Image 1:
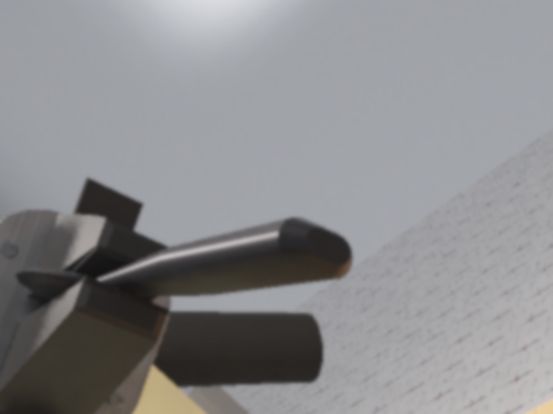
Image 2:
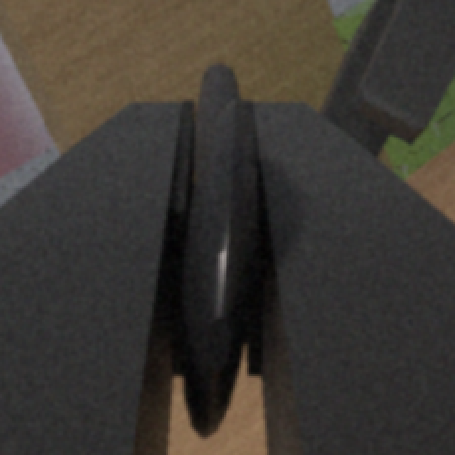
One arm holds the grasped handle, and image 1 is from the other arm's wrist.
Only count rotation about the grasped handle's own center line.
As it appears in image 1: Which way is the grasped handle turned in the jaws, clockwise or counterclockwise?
counterclockwise
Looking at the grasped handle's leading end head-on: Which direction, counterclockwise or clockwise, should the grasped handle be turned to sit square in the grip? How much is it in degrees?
clockwise, 6°
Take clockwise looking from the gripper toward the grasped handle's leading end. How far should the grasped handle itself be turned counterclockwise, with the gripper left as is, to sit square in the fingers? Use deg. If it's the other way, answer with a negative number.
6
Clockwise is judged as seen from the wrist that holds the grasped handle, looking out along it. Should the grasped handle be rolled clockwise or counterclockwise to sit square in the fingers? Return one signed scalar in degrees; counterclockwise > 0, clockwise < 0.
6
